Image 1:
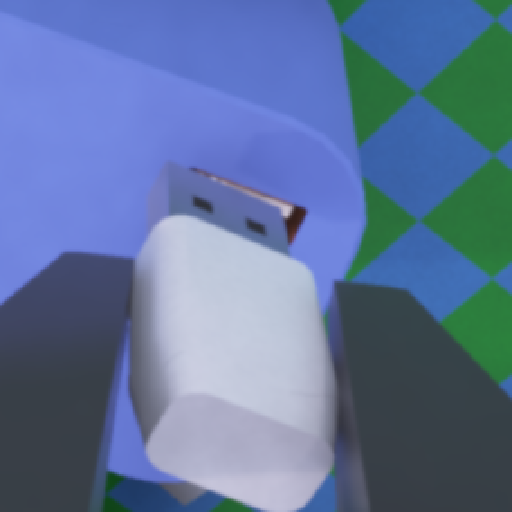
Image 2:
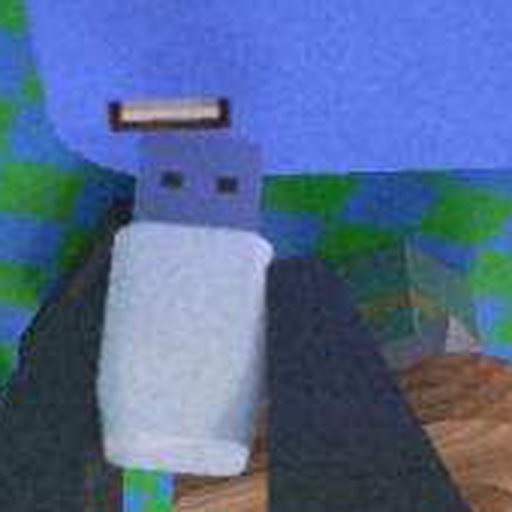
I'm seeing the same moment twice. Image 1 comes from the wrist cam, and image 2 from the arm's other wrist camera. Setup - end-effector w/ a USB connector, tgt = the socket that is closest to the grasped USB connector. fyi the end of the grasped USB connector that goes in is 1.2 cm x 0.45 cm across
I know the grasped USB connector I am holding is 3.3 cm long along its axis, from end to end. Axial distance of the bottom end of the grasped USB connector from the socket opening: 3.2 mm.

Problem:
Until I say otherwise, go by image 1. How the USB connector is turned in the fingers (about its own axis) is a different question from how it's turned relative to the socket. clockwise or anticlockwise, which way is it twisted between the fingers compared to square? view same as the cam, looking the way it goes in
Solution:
clockwise
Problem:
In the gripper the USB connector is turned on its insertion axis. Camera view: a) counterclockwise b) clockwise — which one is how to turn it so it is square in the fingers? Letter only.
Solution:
a
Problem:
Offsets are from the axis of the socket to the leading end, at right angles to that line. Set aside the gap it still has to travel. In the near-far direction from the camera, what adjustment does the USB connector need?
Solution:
Move it farther from the camera.
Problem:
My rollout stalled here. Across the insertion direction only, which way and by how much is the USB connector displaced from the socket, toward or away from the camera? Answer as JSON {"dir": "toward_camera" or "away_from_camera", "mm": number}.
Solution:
{"dir": "toward_camera", "mm": 2.4}
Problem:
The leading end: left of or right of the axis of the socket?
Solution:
Left
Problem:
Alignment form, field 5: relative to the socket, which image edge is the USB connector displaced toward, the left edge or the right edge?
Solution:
Left edge
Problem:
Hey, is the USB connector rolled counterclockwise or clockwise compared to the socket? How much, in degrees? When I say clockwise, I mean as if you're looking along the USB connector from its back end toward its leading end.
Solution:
6° clockwise
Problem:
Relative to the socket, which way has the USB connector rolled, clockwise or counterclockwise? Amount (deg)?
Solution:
6° clockwise
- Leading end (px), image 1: (214, 201)
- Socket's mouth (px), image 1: (240, 207)
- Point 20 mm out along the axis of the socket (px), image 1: (237, 337)
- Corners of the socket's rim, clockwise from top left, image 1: (189, 166), (309, 209), (290, 247), (172, 205)
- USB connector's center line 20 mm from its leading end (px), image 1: (227, 335)
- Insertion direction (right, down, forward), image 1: [0.12, -0.40, 0.91]
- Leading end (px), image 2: (201, 148)
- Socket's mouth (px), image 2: (169, 114)
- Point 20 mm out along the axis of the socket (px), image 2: (168, 282)
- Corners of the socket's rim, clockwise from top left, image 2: (105, 101), (230, 97), (231, 128), (110, 132)
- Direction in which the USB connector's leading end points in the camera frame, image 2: [0.07, -0.86, 0.50]
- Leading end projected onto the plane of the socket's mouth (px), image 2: (201, 123)
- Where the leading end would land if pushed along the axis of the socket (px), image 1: (215, 184)
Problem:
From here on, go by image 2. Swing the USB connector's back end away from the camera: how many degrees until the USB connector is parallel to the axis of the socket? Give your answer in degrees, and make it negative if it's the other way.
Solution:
-2
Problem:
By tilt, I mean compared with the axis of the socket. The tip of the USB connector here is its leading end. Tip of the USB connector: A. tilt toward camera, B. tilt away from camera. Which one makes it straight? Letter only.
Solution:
B
